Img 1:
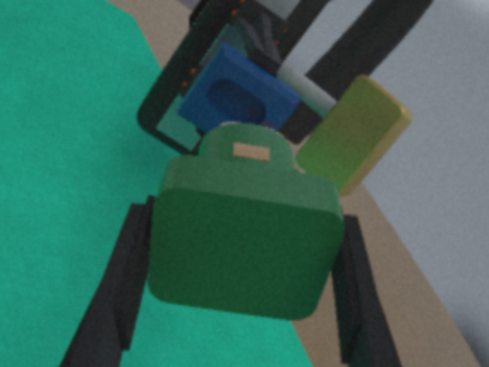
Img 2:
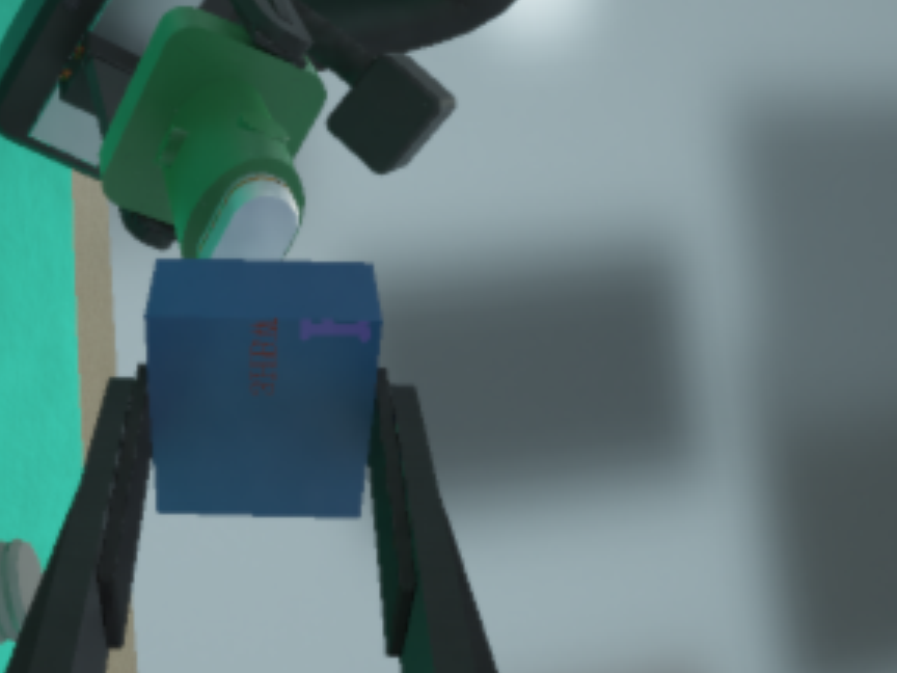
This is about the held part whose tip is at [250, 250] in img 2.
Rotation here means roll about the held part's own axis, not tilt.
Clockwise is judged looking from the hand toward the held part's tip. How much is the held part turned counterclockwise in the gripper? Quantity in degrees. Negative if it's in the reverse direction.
-7
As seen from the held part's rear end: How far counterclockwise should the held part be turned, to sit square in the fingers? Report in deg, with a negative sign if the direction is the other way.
7
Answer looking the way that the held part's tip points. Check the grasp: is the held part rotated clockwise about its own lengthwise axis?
Yes
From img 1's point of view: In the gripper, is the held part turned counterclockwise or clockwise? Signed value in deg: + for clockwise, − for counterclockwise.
7
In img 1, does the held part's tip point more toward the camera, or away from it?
Away
